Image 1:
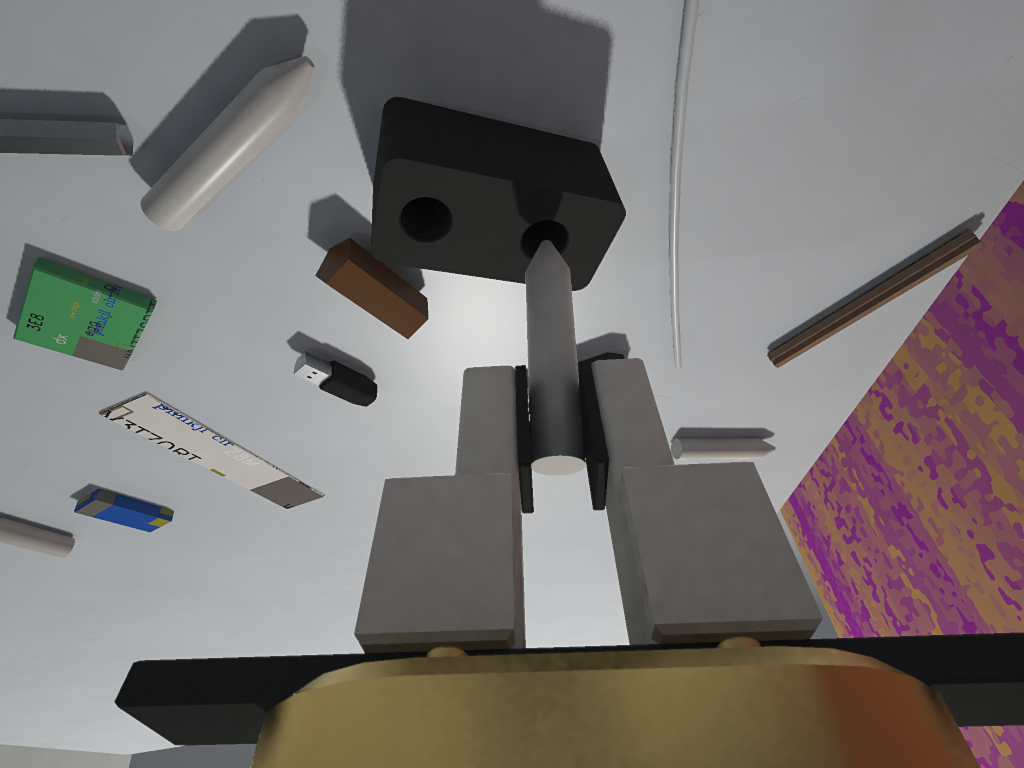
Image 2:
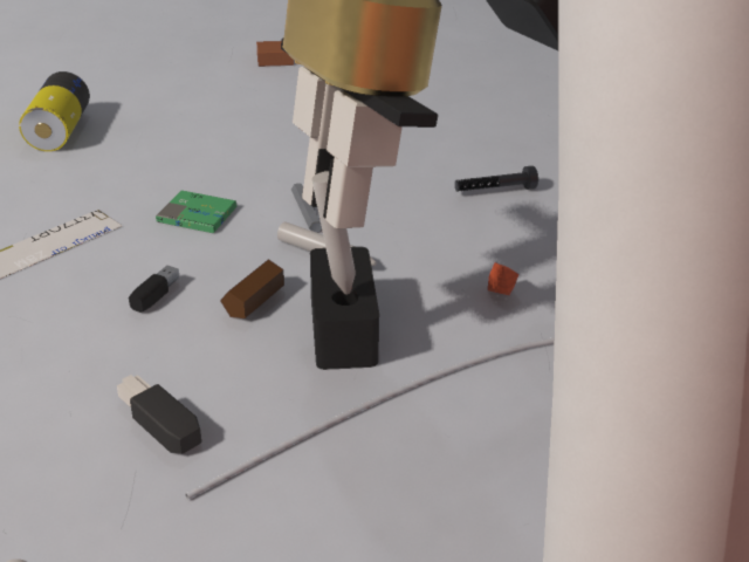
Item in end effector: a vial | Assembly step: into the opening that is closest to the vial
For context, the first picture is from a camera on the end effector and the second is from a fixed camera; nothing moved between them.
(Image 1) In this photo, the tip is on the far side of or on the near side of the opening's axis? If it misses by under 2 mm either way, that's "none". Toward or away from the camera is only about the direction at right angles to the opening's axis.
none
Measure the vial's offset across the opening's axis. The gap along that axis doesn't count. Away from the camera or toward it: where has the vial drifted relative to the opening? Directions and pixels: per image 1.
Toward it
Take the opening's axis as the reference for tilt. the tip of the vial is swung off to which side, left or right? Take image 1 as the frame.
right
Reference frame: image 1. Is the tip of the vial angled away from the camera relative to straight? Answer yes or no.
no
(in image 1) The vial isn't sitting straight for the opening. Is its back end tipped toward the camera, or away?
Away
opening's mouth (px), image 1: (544, 241)
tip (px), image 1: (546, 243)
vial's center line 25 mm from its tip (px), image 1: (550, 318)
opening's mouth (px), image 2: (345, 297)
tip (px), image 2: (347, 292)
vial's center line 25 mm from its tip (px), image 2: (338, 249)
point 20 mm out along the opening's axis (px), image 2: (345, 264)
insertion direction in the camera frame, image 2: [-0.02, 0.82, 0.57]
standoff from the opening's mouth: 3 mm
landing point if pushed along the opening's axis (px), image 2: (347, 296)
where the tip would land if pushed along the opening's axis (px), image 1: (544, 238)
